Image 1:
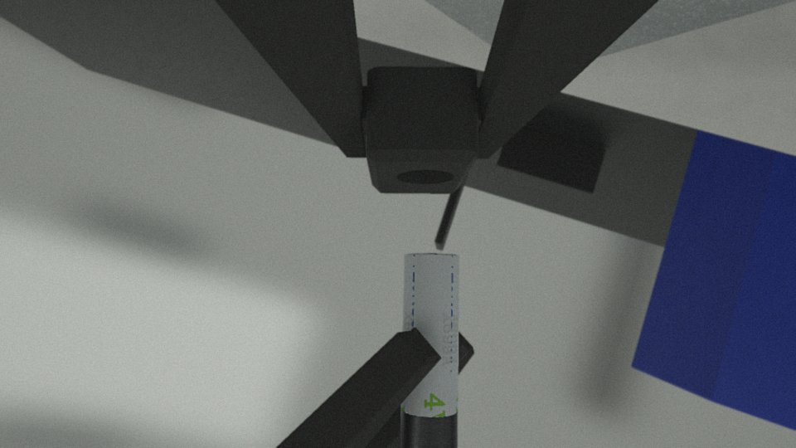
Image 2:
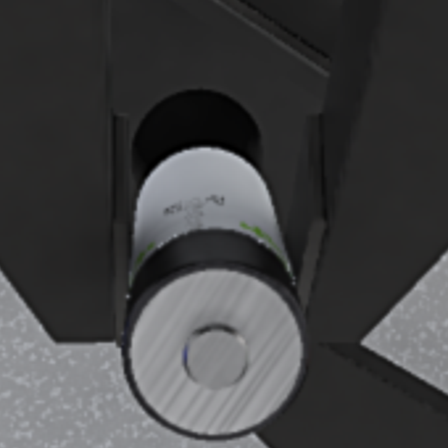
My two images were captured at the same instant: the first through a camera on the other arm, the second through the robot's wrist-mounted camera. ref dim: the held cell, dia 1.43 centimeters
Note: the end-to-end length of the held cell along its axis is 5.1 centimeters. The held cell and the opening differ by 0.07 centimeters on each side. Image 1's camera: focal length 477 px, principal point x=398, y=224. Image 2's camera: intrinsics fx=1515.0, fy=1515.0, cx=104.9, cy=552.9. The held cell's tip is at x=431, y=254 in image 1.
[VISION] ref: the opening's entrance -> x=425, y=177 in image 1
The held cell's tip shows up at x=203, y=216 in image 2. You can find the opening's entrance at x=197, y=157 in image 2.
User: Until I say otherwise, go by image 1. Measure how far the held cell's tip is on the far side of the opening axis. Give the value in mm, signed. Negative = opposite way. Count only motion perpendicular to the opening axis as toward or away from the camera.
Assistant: -0.9
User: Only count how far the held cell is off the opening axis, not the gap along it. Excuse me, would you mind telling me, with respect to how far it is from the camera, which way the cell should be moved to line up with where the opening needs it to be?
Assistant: Farther from the camera
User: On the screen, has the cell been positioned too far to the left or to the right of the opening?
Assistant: It has been positioned too far to the right.
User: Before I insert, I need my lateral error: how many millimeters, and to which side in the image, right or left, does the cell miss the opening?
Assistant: 1.6 mm, right
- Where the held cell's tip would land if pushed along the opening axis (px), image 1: x=431, y=176
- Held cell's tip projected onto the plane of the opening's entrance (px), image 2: x=197, y=173
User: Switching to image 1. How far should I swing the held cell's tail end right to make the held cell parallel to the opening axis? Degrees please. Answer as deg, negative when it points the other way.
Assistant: 1
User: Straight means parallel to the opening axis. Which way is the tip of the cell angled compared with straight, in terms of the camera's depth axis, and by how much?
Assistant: Toward the camera, 2°
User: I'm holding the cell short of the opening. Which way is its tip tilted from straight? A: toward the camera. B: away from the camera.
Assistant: A
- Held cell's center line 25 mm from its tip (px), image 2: x=208, y=273
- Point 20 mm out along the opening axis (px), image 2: x=203, y=196
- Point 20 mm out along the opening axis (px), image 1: x=425, y=251
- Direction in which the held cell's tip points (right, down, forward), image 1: [0.02, -0.99, 0.12]
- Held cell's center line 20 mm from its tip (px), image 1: x=430, y=332
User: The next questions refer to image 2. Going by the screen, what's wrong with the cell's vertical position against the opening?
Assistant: It's low
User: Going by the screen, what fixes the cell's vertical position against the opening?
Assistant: Bring it higher
